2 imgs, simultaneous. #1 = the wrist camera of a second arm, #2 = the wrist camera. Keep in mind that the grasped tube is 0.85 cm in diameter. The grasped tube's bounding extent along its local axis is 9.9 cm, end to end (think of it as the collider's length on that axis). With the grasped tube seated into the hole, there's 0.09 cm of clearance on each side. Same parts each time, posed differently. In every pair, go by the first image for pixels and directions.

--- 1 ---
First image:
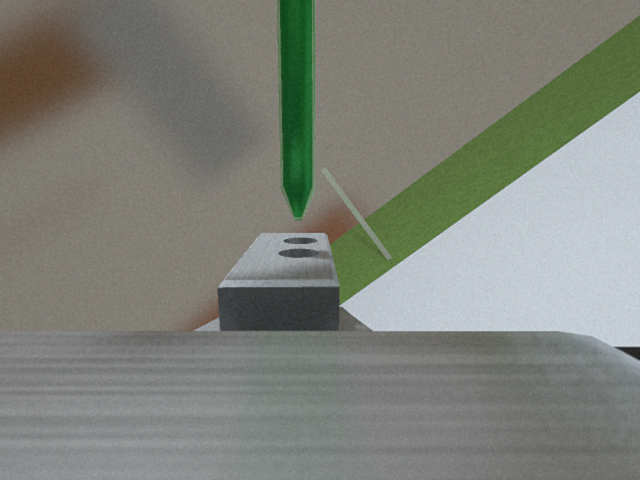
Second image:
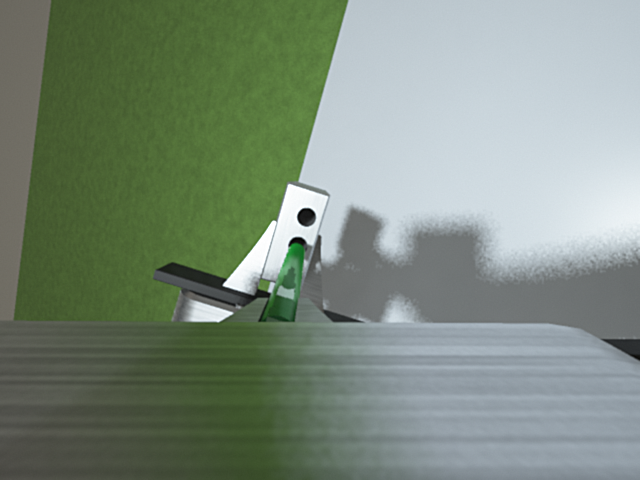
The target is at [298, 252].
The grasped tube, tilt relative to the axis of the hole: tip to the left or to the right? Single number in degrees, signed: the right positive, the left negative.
0.0

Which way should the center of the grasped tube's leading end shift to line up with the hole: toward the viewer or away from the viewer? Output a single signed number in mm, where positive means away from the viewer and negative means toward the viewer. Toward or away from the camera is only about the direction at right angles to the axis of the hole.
0

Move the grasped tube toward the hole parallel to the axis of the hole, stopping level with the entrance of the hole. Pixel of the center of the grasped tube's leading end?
[298, 252]

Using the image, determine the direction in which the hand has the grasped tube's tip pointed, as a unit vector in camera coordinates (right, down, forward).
[0.00, 0.98, 0.19]

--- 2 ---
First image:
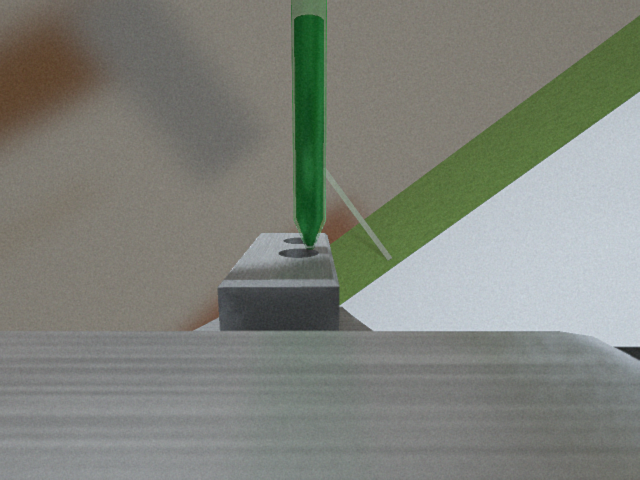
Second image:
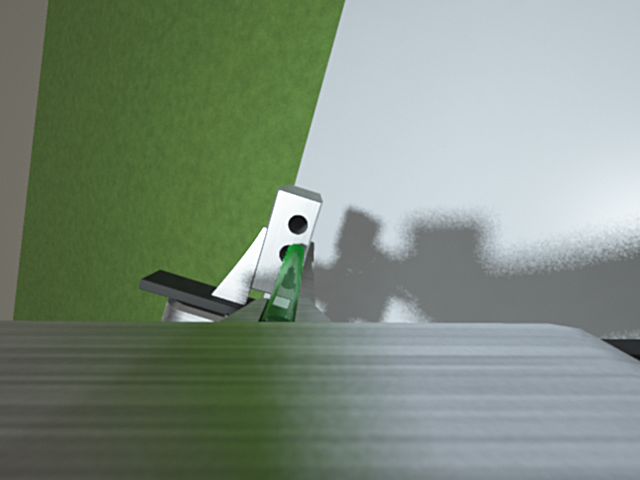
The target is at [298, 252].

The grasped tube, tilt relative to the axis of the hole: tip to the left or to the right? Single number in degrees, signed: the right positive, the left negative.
-0.1

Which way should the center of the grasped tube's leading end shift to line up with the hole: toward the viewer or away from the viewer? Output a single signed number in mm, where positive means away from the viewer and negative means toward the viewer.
-4

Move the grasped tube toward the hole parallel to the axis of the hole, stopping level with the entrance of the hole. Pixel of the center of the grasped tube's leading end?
[309, 249]

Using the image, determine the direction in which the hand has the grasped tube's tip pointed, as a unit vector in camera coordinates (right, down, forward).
[0.00, 0.98, 0.19]

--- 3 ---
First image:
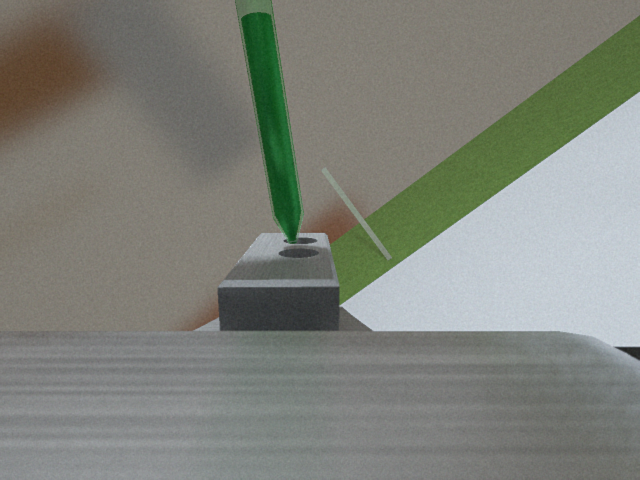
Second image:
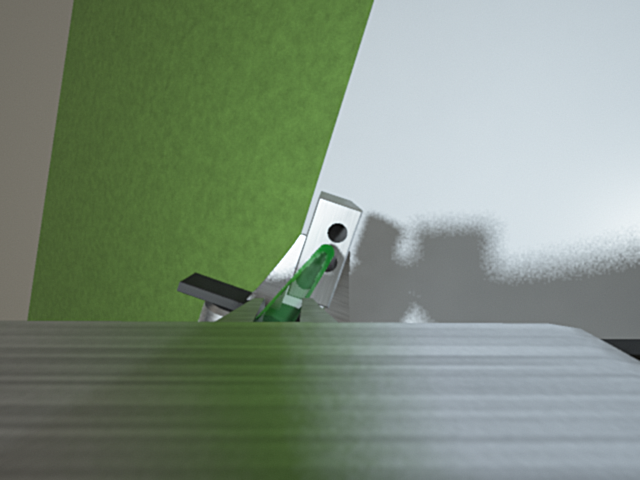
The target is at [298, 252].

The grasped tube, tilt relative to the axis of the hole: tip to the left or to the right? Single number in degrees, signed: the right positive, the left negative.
+8.2

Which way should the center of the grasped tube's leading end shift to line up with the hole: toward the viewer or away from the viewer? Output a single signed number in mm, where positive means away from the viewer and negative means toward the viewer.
-7

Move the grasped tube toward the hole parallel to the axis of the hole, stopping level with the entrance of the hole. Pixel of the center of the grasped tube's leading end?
[293, 247]

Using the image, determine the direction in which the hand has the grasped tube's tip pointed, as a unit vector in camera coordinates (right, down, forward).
[0.14, 0.96, 0.24]
